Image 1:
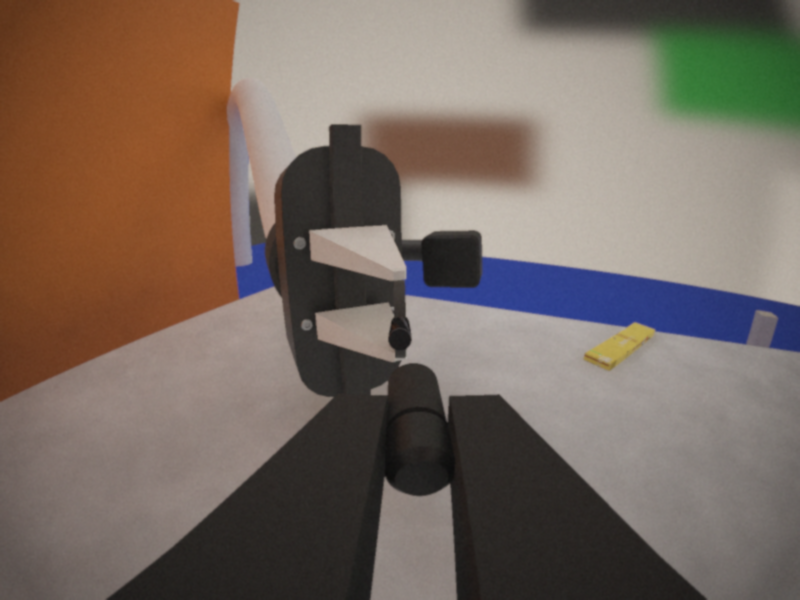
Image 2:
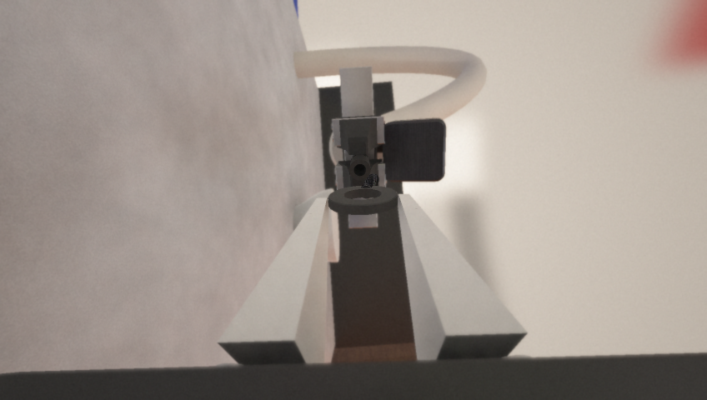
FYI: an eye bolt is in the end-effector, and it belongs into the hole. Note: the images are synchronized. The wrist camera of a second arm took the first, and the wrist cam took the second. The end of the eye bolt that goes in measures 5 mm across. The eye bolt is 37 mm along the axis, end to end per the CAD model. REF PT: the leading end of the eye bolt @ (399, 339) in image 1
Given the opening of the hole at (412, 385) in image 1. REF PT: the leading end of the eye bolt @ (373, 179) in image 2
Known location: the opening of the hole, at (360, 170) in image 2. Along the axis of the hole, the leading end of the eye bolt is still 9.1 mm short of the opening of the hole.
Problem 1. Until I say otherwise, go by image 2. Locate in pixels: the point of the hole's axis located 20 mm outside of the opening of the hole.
(359, 181)
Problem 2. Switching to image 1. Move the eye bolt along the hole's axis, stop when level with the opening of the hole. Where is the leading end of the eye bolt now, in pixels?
(400, 359)
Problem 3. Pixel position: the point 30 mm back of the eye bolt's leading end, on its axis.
(400, 316)
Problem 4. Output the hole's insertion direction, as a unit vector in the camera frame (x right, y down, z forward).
[0.01, 0.26, -0.96]
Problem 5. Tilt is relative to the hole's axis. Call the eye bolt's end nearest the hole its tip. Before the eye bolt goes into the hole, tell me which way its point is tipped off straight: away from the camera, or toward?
Toward
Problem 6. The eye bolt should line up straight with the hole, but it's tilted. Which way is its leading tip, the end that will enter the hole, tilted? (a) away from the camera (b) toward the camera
b
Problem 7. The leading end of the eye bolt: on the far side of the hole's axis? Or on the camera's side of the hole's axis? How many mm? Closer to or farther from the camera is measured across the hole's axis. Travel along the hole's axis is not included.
Camera's side, 5.5 mm
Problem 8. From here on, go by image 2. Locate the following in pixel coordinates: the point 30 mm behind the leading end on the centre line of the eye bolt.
(360, 202)
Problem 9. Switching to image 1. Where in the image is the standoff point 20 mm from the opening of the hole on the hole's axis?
(408, 342)
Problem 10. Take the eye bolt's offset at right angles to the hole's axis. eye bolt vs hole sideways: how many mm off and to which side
1.9 mm, left
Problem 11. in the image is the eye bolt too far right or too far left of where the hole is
too far left
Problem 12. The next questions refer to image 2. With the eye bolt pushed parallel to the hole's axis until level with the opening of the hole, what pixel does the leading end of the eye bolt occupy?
(372, 174)
